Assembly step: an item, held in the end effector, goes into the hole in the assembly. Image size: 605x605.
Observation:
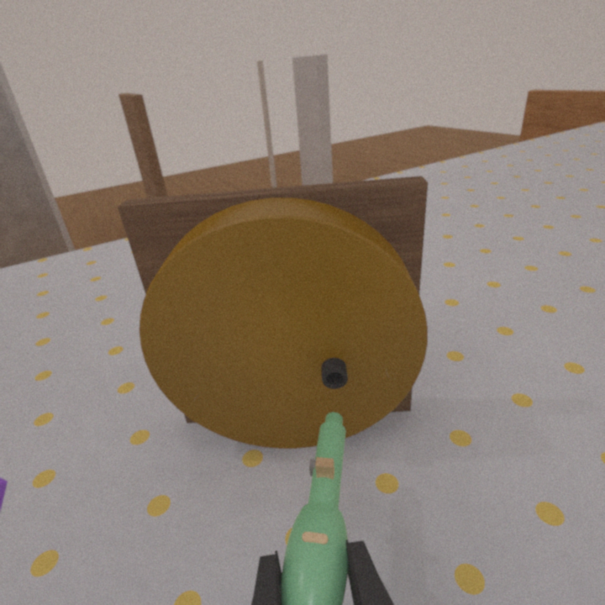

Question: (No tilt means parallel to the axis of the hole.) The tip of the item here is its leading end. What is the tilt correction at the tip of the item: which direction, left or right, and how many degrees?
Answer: Left, 9°
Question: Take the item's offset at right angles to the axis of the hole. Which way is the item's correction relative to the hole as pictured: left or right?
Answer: Right
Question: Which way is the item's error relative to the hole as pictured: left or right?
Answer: Left
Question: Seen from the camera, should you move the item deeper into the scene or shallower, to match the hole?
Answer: Shallower
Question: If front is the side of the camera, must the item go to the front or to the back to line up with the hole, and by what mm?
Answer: To the front, 9 mm.
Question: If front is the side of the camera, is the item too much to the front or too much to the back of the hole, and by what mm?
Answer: Too much to the back, 9 mm.
